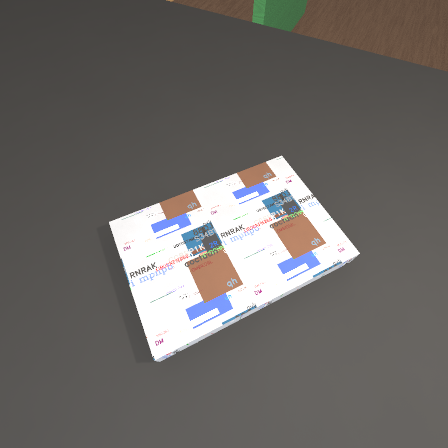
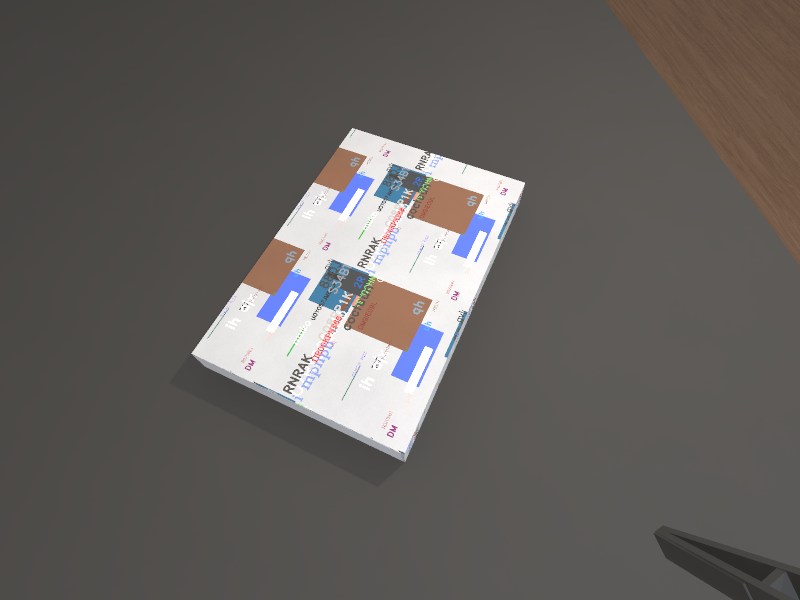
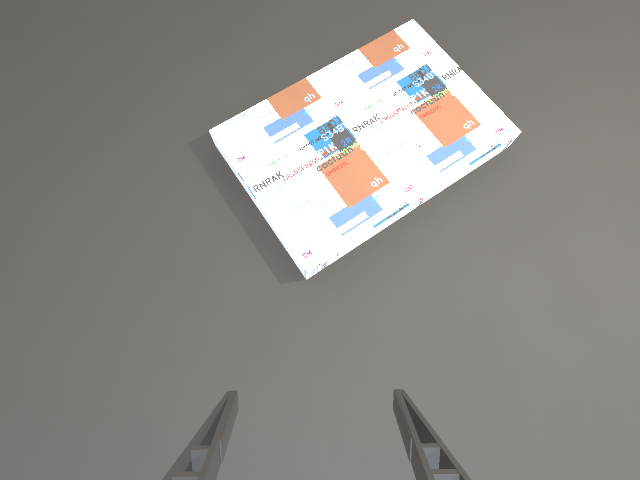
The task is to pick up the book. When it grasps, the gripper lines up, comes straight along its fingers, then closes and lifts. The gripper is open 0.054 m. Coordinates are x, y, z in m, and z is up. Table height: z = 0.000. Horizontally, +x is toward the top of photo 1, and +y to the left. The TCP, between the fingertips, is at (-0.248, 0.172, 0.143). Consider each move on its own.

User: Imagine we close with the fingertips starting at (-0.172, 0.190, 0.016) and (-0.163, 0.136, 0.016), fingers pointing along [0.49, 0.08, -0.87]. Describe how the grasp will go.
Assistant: It slips out as the fingers close.

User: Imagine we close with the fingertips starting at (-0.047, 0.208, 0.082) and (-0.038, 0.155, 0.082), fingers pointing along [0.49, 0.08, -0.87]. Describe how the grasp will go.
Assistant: The fingers miss it, and close on air.

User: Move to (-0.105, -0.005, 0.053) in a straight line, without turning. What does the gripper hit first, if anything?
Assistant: Nothing

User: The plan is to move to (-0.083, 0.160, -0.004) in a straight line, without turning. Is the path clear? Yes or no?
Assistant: No
